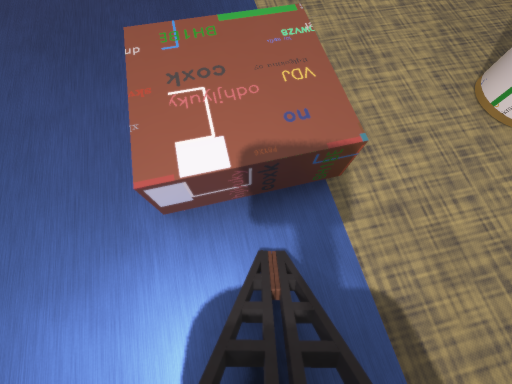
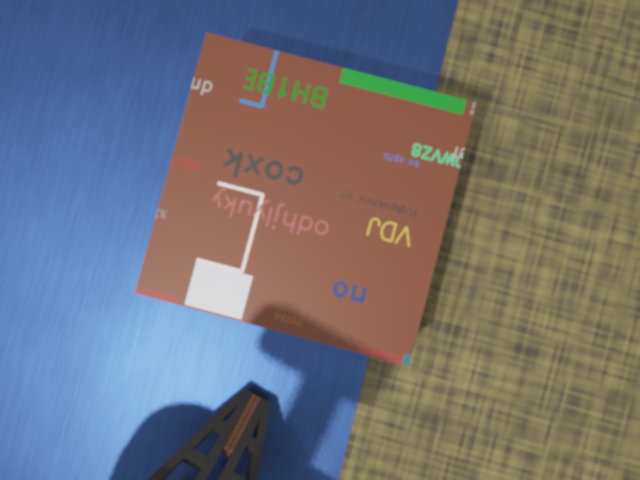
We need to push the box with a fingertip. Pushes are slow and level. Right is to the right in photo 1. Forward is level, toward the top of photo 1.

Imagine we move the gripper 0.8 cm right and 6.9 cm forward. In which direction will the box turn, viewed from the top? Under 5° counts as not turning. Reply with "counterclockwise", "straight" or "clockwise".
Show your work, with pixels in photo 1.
The push goes from (271, 255) to (282, 138).
In photo 1, it goes mostly up.
The center of mass is at (235, 103). Projected to the push's height, it's at (236, 119).
The push's line passes right of the center of mass.
Pushing up, right of the center of mass, turns it counterclockwise.
Answer: counterclockwise

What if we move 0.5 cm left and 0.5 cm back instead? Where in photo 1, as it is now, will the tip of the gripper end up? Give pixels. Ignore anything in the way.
(261, 265)

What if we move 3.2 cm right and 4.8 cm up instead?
(385, 235)
